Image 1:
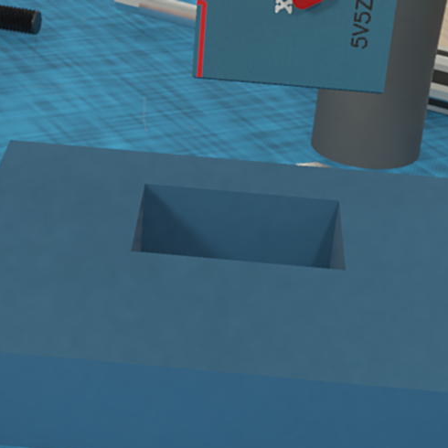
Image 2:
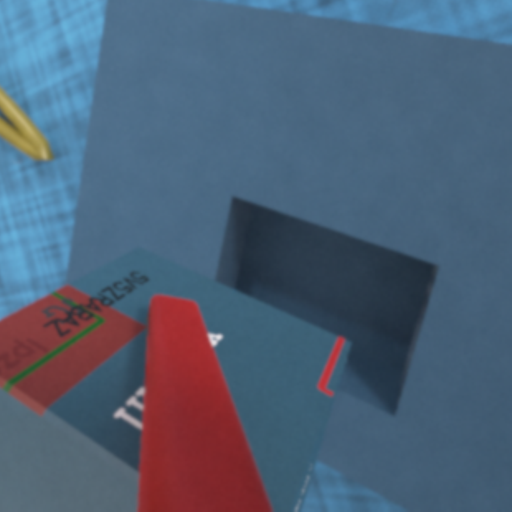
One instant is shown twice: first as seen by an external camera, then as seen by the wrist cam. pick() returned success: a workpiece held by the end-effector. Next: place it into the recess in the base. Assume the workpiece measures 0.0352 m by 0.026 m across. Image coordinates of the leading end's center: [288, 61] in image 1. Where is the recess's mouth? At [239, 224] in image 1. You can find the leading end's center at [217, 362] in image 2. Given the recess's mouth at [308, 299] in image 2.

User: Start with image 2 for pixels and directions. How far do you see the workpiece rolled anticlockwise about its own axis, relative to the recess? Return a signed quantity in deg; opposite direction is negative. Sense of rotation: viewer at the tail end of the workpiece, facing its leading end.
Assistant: -1
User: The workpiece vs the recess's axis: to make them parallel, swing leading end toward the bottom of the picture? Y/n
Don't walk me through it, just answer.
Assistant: no
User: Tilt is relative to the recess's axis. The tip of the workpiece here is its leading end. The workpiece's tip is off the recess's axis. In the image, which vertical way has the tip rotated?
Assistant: Down
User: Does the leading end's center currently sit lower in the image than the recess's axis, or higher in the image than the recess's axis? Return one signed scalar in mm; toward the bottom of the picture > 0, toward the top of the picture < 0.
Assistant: -2.4
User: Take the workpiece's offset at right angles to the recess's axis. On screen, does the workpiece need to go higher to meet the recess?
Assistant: No
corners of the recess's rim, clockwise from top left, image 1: [144, 183], [338, 200], [345, 270], [130, 251]
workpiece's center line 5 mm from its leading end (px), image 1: [290, 36]
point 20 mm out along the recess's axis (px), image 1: [249, 133]
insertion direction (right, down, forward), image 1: [-0.07, 0.86, 0.50]
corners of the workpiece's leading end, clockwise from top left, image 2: [142, 250], [347, 342], [302, 492], [114, 378]
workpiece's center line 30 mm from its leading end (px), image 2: [112, 489]
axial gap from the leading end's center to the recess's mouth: 35.8 mm
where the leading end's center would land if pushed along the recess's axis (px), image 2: [282, 282]
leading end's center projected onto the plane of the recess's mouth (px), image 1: [269, 229]
